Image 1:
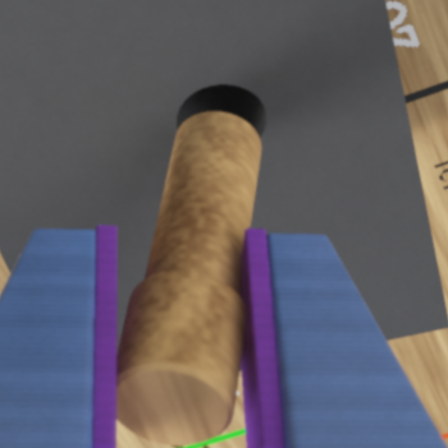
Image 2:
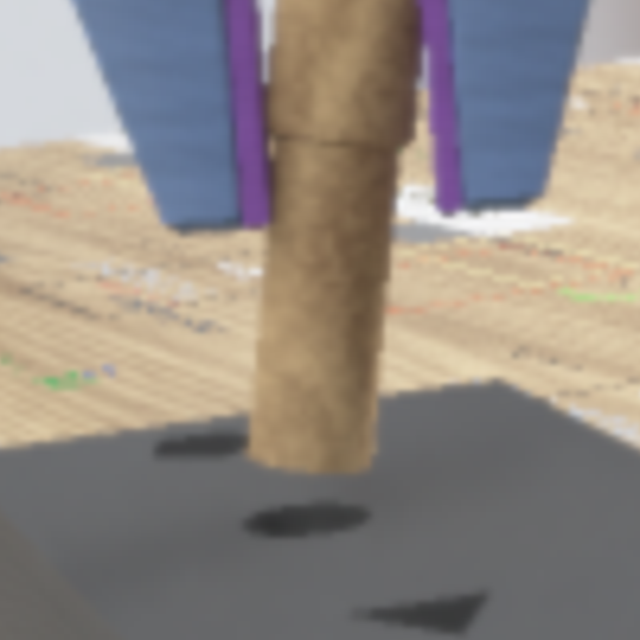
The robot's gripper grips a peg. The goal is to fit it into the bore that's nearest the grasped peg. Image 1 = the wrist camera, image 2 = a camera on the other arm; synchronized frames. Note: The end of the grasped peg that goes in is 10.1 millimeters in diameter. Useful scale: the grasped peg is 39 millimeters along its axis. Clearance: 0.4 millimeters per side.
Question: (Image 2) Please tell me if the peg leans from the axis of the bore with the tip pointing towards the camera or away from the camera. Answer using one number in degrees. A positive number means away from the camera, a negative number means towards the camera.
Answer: -2

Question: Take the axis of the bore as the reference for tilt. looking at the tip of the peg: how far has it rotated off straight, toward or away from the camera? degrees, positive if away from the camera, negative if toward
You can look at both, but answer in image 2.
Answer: -2°

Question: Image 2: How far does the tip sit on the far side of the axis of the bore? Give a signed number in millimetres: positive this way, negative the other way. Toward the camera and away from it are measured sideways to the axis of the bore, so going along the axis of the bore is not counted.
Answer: 0

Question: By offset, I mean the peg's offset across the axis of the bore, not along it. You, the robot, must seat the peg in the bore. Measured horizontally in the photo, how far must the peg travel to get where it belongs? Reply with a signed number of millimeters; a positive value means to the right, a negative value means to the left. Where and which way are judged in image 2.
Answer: -1 mm

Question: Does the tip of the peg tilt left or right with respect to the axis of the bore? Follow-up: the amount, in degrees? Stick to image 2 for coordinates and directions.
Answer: 10 degrees left

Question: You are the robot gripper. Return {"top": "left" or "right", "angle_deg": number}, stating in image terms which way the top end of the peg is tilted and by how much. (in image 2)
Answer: {"top": "right", "angle_deg": 10}

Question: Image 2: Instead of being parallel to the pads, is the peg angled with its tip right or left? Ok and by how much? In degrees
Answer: 10 degrees left
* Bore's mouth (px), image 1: (221, 121)
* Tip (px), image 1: (218, 145)
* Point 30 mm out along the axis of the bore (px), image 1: (238, 299)
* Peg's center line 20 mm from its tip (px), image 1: (195, 267)
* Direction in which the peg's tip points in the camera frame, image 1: [0.11, -0.67, 0.73]
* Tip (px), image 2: (309, 460)
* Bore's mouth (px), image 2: (305, 520)
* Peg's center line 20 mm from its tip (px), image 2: (331, 215)
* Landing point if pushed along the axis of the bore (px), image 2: (314, 520)
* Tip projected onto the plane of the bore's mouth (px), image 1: (216, 119)
